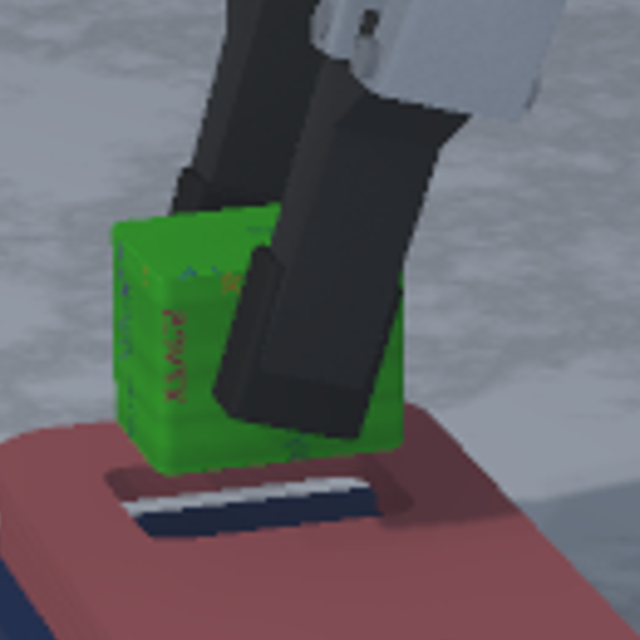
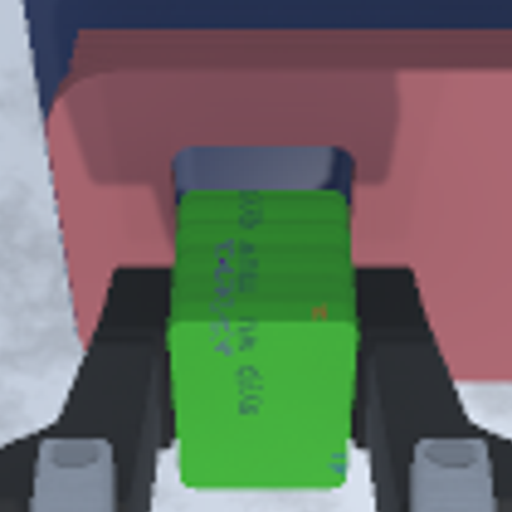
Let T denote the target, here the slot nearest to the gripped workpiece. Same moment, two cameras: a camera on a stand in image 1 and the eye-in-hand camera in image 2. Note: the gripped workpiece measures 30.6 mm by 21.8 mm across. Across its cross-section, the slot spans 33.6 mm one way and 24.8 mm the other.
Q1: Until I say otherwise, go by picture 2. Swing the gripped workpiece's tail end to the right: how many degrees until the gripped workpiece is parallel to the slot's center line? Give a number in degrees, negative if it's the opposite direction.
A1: 0
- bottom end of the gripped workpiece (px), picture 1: (257, 431)
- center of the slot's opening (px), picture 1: (258, 490)
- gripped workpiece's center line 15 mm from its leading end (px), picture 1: (256, 313)
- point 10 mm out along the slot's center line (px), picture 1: (257, 412)
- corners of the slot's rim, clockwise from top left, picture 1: (96, 470), (360, 439), (423, 510), (151, 543)
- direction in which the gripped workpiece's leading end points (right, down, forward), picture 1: [0.03, 0.92, 0.40]
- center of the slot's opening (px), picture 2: (263, 244)
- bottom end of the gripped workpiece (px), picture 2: (263, 279)
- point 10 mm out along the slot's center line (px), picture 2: (263, 291)
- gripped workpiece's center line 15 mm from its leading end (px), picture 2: (263, 356)
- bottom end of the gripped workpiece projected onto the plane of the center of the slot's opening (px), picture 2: (263, 244)
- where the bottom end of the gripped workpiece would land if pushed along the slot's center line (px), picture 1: (258, 490)
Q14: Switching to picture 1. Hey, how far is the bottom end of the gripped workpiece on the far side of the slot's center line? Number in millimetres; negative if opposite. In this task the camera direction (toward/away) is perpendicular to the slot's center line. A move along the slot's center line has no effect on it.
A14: 0.0
